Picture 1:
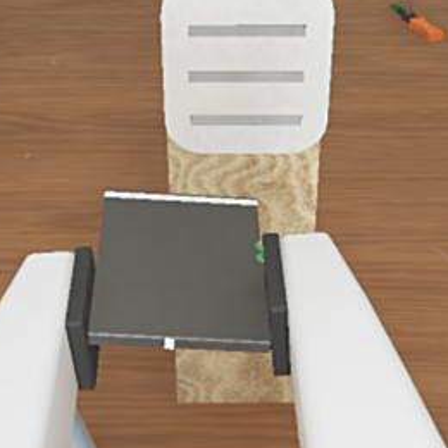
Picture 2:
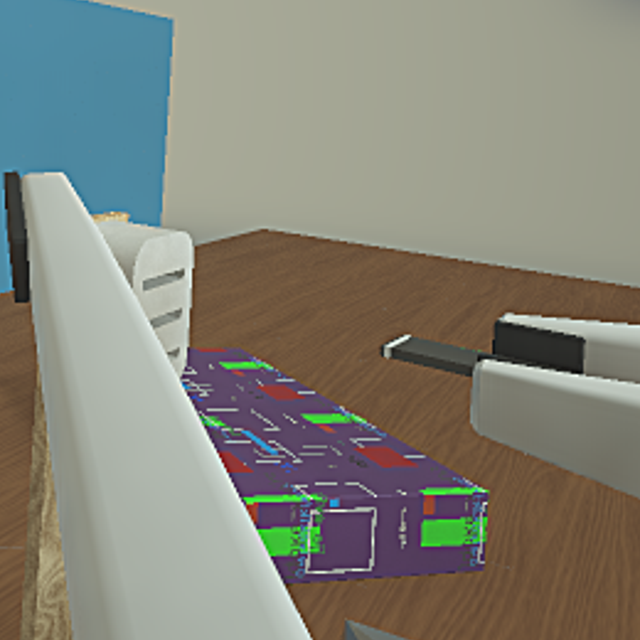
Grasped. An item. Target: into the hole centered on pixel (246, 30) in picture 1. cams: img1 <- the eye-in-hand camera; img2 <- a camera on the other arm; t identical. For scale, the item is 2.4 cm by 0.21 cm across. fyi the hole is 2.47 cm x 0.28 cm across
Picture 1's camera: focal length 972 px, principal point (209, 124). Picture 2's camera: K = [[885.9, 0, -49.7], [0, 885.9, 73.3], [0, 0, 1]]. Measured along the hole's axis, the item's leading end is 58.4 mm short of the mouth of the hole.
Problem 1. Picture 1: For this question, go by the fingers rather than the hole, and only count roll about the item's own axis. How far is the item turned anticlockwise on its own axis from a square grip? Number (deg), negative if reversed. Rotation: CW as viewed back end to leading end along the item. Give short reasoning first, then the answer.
Across its leading end, its midline runs from (105, 194) to (255, 202)
Square in the fingers, that would run from (105, 204) to (256, 192)
So it's rolled about 9° clockwise
Answer: -9

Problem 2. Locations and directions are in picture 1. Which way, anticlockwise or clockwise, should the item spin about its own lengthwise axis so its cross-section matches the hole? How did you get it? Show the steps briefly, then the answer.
Across its leading end, its midline runs from (105, 194) to (255, 202)
Matched to the hole, that would run from (105, 199) to (256, 196)
So it's rolled about 5° clockwise
Answer: Anticlockwise

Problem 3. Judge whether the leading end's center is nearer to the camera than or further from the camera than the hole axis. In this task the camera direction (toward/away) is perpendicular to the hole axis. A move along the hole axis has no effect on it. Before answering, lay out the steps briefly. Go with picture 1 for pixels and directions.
Picture 1: leading end at (180, 198), hole at (246, 30)
Picture 2: leading end at (391, 344), hole at (164, 279)
Let g be the gap along the axis, d the offset away from picture 1's camera, and s the offset to the right in picture 1
s ≈ -11.6 mm
In picture 1 it looks 26.0 mm out along the axis: 0.44 g + 0.9 d + 0.06 s = 26.0
In picture 2 it looks 48.6 mm out along the axis: 0.91 g + 0.08 d + 0.41 s = 48.6
Solving: g = 58.5 mm, d = 1.0 mm
Answer: Further

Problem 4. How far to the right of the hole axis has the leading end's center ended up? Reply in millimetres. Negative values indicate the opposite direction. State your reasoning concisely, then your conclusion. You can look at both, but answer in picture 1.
Leading end at (180, 198), hole at (246, 30)
Gap along the axis ≈ 58.4 mm
Pushed straight in, it lands at (191, 35)
Its miss has a component of 55.1 px to the left
Scale that way ≈ 4.77 px/mm
Offset = 55.1 / 4.77 = 11.6 mm
Answer: -11.6

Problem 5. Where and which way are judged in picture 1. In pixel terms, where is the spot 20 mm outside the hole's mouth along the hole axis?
(248, 76)

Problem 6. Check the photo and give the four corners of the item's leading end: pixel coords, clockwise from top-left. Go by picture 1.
(105, 188), (256, 197), (255, 207), (104, 199)

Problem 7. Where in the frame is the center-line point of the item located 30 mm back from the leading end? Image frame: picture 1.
(179, 333)

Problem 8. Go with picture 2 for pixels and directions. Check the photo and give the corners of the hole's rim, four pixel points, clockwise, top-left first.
(143, 280), (184, 268), (183, 278), (142, 291)

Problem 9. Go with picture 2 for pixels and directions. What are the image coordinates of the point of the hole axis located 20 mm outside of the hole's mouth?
(237, 294)

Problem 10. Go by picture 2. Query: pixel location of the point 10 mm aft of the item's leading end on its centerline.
(444, 356)

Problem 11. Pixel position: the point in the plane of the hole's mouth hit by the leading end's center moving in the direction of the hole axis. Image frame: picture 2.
(143, 290)

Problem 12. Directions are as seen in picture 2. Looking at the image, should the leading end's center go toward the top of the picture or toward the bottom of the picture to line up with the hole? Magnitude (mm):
Up, 3.7 mm

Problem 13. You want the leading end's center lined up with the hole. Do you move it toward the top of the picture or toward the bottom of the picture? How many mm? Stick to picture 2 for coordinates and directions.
Up, 3.7 mm
